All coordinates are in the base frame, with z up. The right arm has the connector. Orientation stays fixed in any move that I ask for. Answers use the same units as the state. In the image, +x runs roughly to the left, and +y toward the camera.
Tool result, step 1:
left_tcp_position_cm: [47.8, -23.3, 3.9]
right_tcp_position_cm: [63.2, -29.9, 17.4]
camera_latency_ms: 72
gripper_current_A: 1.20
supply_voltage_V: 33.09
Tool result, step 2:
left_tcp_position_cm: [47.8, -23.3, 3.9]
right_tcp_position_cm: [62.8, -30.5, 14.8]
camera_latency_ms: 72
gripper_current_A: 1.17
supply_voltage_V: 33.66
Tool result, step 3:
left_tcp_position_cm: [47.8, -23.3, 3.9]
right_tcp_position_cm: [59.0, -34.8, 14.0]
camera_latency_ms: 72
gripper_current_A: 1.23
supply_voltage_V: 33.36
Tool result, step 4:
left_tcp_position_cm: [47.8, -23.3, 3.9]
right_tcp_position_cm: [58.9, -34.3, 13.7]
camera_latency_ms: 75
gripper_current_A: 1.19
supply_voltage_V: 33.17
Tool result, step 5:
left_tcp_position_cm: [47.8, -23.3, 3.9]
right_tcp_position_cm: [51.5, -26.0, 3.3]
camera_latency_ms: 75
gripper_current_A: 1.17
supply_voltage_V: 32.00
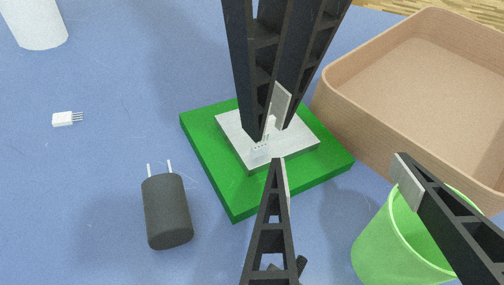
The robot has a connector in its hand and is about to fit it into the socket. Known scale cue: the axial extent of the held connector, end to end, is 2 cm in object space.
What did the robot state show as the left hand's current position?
[47.8, -23.3, 3.9]

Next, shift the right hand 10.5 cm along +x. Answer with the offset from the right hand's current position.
[10.5, 0.0, 0.0]

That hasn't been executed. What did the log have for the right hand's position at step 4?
[58.9, -34.3, 13.7]

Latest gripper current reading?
1.17 A

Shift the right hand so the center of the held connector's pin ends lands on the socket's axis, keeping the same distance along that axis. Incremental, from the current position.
[0.0, -0.2, 0.0]
